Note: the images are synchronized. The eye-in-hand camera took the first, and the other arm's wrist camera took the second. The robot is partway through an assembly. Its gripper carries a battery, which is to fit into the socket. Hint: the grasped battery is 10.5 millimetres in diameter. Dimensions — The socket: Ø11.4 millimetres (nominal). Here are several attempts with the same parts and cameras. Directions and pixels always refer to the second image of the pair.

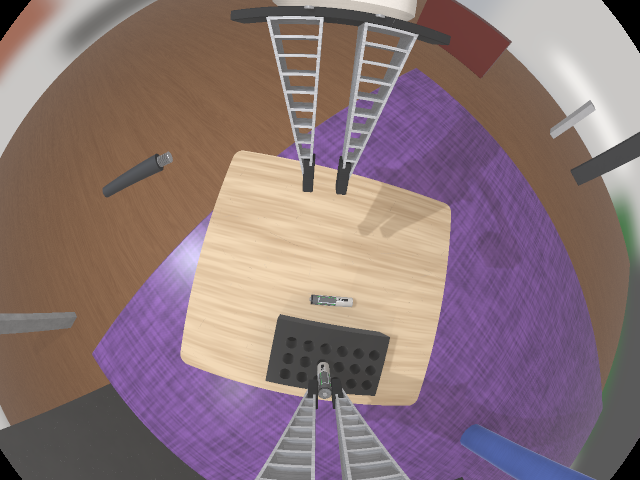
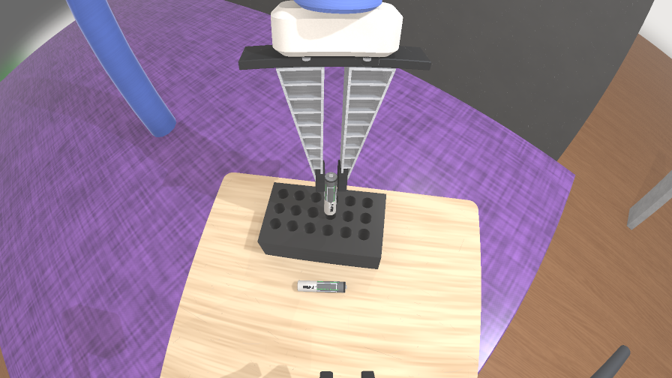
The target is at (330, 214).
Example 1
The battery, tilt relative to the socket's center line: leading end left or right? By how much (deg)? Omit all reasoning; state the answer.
5° left
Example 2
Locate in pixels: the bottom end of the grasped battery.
(329, 211)
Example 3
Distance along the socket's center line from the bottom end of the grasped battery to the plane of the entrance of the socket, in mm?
9.1 mm

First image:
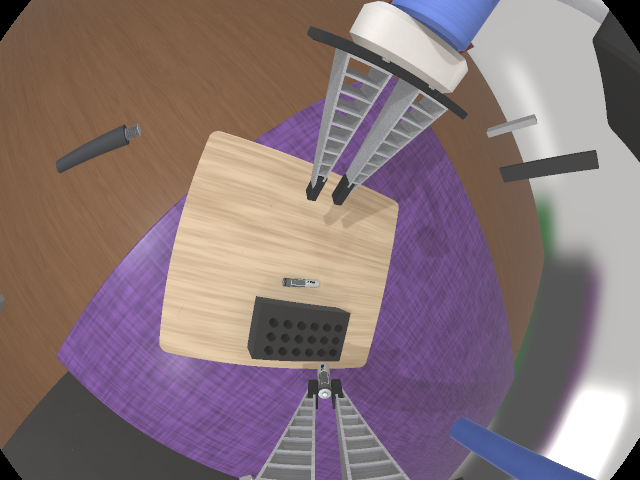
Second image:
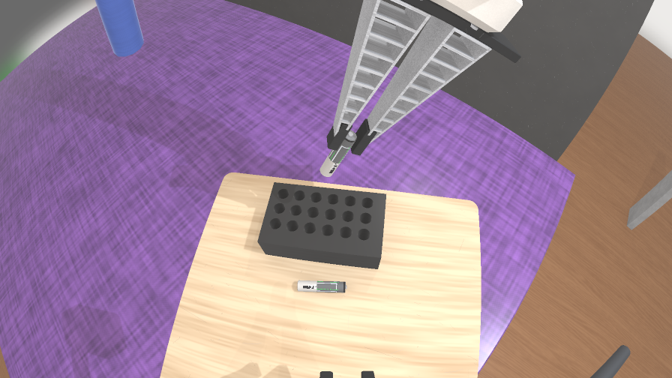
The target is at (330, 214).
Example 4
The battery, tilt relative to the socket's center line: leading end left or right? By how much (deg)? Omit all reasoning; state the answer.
25° left
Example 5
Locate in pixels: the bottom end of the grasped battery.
(326, 171)
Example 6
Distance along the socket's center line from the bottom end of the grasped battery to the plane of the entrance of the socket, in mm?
60.9 mm

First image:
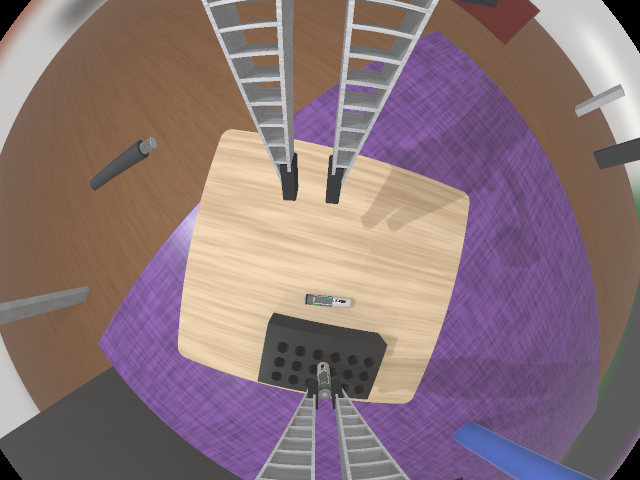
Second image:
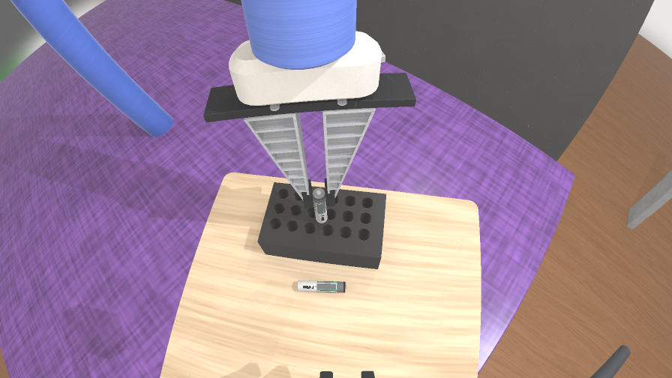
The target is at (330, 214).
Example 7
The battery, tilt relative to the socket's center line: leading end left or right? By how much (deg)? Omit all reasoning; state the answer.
1° left
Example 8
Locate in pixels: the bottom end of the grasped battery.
(321, 218)
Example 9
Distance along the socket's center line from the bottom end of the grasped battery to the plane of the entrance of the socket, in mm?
2.9 mm

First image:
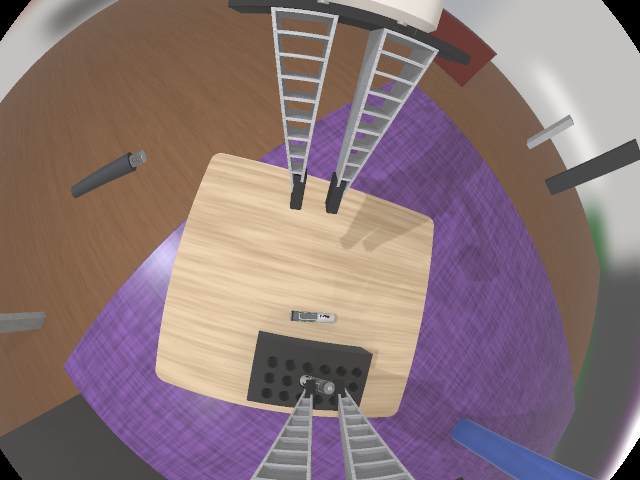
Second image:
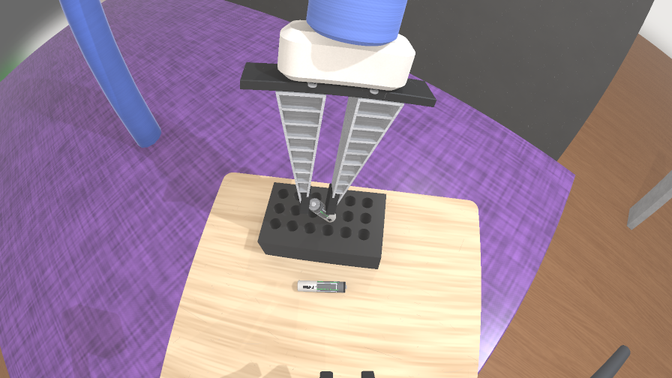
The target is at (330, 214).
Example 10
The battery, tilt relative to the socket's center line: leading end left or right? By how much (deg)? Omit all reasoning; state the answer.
16° right
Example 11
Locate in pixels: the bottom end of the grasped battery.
(330, 216)
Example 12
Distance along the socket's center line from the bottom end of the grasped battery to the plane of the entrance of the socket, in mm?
4.3 mm

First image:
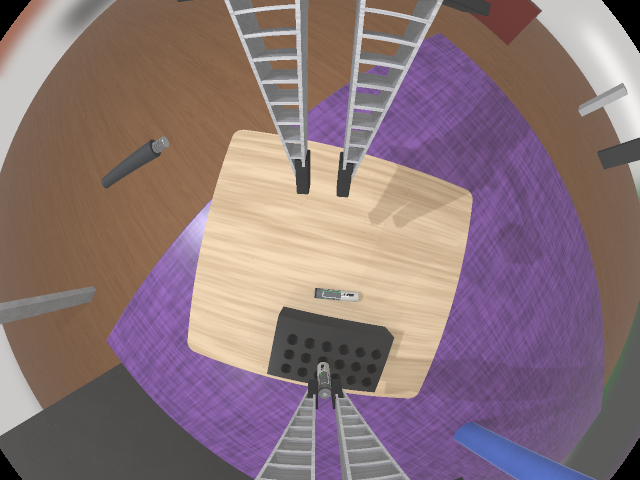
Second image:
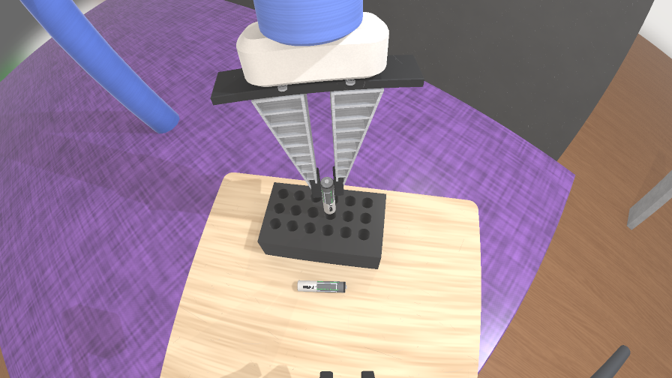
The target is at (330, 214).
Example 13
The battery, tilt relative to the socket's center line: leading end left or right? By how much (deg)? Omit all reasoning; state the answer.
0°
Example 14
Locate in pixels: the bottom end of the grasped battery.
(329, 209)
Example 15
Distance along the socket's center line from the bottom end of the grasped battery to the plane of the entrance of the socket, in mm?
9.9 mm
